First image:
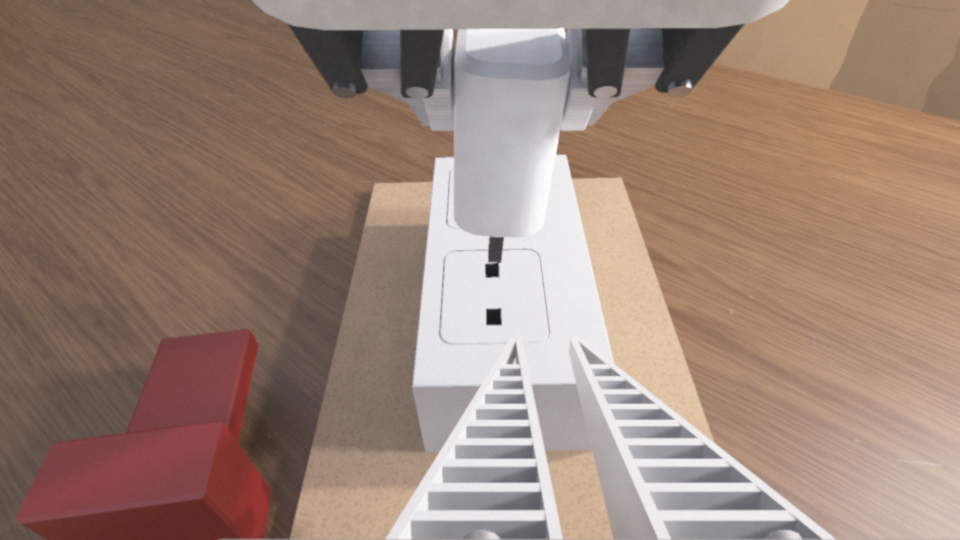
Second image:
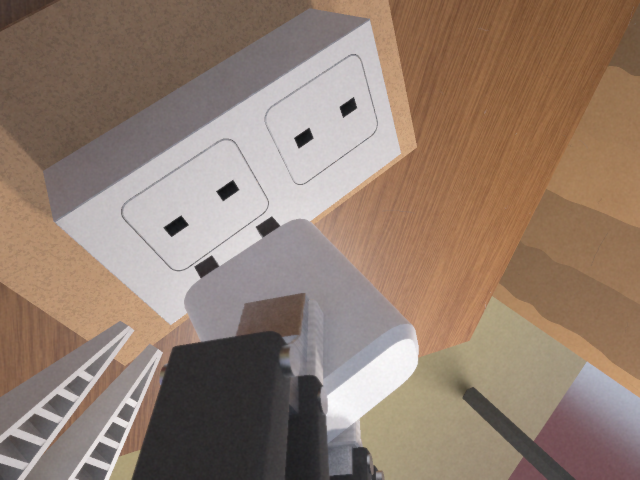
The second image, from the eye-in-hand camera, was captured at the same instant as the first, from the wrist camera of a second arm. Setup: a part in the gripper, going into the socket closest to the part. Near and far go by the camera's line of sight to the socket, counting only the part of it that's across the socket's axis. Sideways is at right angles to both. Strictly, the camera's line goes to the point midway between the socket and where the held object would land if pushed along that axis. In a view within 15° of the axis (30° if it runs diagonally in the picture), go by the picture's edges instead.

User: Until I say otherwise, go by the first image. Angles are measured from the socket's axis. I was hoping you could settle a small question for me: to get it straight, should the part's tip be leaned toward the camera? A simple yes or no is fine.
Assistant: Yes
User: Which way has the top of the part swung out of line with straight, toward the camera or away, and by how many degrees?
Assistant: Toward the camera, 3°
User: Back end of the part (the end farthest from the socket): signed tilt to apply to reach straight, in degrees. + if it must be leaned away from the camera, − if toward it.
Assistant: 3°
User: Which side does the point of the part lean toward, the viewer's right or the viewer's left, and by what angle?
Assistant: The viewer's left, 4°
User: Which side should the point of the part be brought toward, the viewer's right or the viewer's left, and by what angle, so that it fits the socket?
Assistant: The viewer's right, 4°
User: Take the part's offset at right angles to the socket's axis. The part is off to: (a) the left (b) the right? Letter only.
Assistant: b
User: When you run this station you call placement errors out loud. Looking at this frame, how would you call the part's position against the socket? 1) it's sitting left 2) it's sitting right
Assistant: 2
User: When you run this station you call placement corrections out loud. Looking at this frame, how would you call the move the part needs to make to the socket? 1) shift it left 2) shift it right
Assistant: 1
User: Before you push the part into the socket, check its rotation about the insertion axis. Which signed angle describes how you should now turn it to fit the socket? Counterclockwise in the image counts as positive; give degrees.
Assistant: +2°
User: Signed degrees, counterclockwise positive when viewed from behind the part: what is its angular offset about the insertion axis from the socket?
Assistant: -2
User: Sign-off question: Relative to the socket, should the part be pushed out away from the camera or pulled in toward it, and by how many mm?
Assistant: In toward the camera, 1.1 mm
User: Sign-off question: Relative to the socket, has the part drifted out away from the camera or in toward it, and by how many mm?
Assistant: Out away from the camera, 1.1 mm
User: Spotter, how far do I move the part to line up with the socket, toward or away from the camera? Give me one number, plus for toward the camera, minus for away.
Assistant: +1.1 mm
